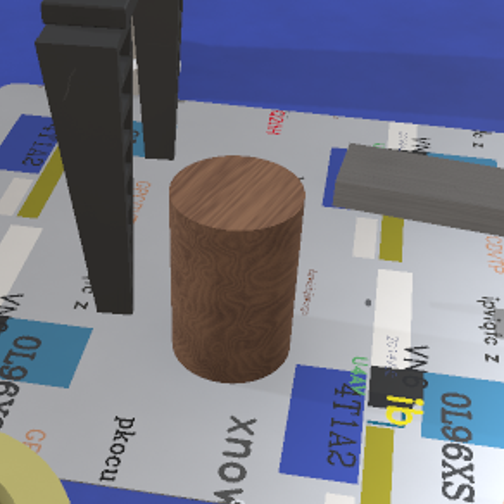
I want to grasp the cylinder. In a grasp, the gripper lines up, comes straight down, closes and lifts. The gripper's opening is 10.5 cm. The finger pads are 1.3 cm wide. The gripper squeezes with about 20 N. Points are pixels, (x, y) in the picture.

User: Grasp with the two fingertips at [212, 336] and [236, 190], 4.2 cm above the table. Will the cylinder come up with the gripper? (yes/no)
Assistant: yes
